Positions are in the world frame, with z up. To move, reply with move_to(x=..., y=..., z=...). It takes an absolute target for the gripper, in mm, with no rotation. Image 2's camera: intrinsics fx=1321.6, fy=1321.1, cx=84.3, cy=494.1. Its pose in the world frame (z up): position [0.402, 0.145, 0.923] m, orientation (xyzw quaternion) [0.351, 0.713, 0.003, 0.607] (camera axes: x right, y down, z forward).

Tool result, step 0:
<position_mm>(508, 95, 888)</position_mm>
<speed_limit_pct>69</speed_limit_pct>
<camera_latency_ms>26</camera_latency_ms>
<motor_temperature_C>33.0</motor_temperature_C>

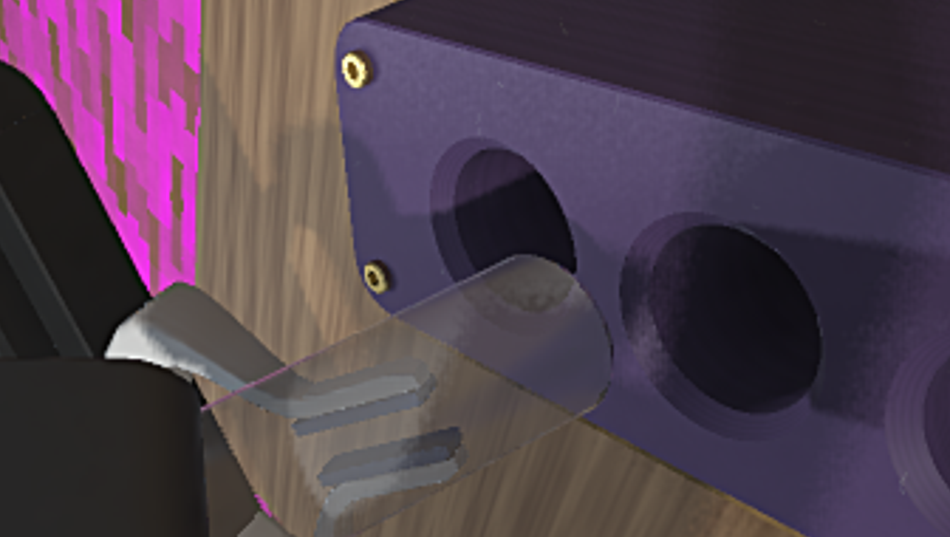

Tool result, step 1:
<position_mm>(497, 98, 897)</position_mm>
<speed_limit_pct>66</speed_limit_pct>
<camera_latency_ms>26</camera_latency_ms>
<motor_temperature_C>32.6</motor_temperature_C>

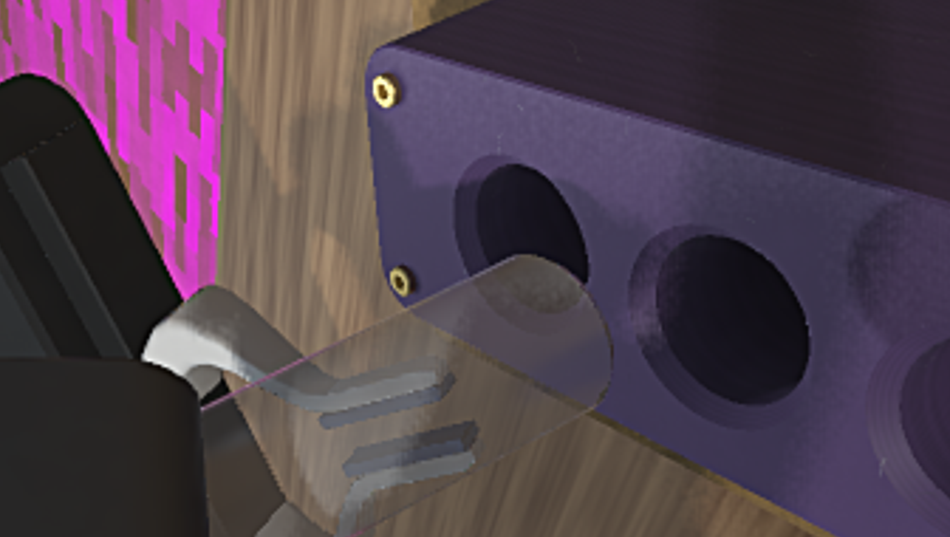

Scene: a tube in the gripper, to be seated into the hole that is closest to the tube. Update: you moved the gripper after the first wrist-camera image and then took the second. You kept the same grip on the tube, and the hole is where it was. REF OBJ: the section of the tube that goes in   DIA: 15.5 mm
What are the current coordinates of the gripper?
(497, 98, 897)
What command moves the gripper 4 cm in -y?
move_to(x=497, y=58, z=897)
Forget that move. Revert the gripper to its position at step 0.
move_to(x=508, y=95, z=888)
